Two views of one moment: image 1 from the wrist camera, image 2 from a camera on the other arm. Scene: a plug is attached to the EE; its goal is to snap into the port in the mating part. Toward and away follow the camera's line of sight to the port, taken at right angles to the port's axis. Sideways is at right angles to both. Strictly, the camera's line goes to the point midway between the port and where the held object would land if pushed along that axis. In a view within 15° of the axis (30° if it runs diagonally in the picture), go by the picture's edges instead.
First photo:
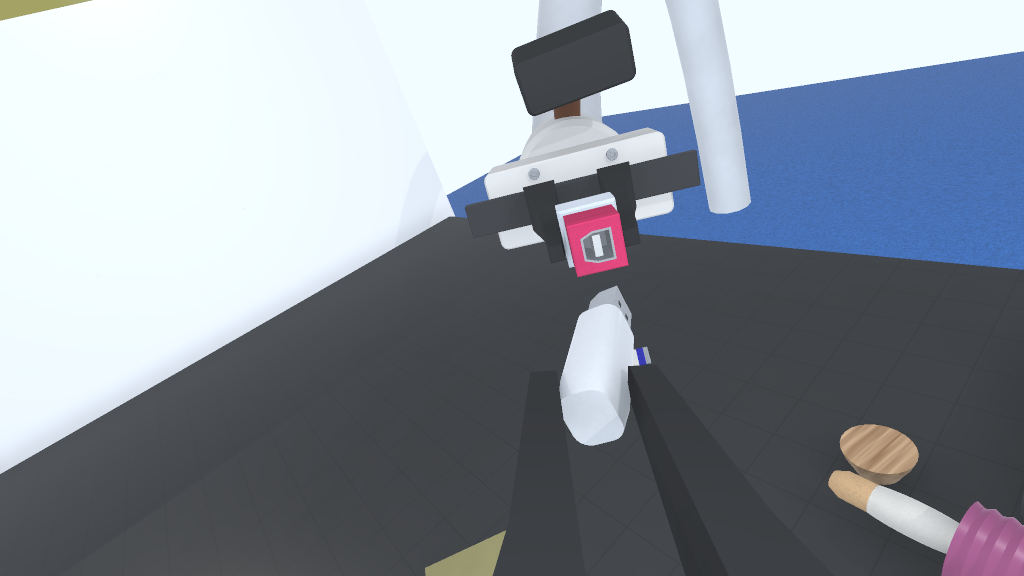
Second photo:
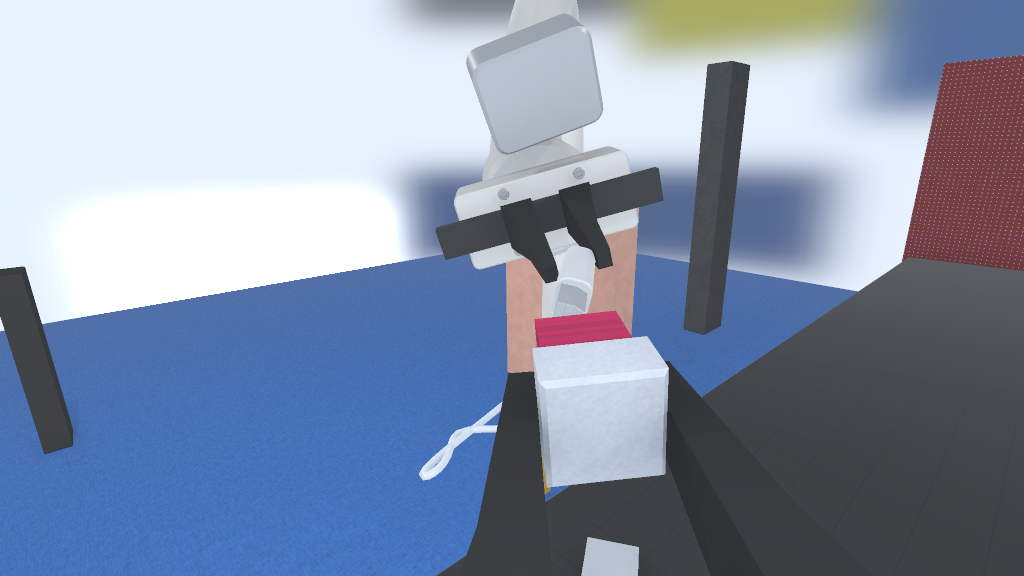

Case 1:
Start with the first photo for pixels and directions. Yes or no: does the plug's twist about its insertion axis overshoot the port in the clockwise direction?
No
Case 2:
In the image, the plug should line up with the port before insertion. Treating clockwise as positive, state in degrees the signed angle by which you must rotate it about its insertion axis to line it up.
+15°
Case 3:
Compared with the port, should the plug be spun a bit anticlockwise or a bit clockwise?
clockwise
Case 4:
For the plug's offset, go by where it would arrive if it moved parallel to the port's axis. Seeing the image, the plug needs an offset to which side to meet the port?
The right
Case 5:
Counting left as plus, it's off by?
3.5 mm
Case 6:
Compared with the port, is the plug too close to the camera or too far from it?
Too far
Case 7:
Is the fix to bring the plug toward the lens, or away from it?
Toward the lens, 5.4 mm.
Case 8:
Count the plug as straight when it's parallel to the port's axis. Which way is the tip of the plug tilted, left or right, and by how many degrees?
Right, 13 degrees
